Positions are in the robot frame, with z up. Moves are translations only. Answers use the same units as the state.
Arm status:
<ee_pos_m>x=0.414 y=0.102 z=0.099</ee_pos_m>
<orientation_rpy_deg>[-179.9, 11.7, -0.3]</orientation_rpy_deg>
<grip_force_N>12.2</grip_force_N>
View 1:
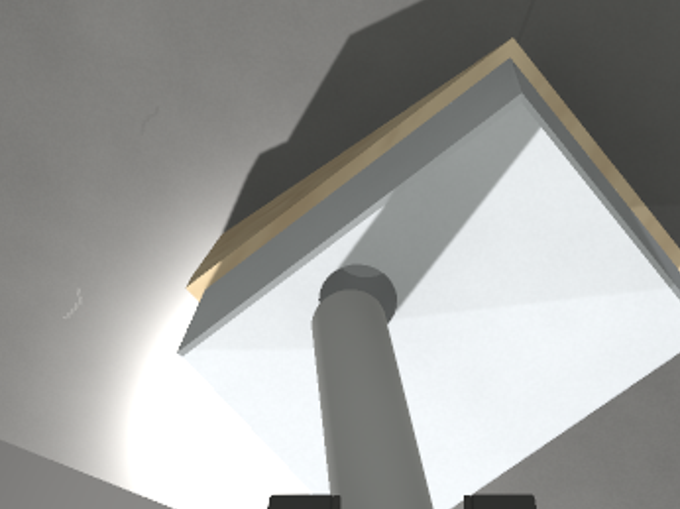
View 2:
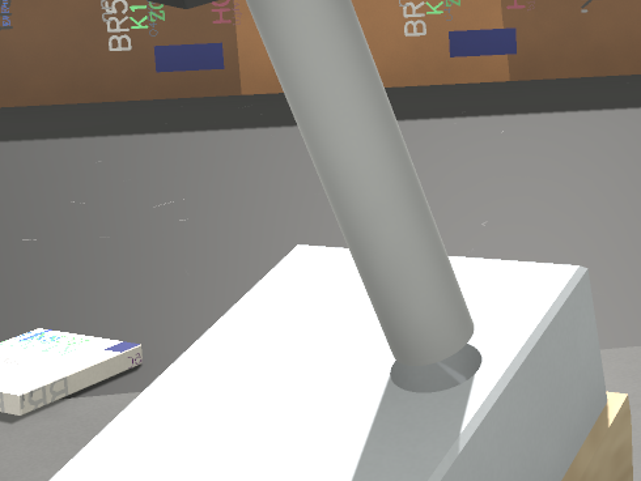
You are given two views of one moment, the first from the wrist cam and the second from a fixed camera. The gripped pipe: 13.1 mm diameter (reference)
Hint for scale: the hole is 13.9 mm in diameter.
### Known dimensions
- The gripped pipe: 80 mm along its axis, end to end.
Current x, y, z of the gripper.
x=0.414 y=0.102 z=0.099
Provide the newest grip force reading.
12.2 N
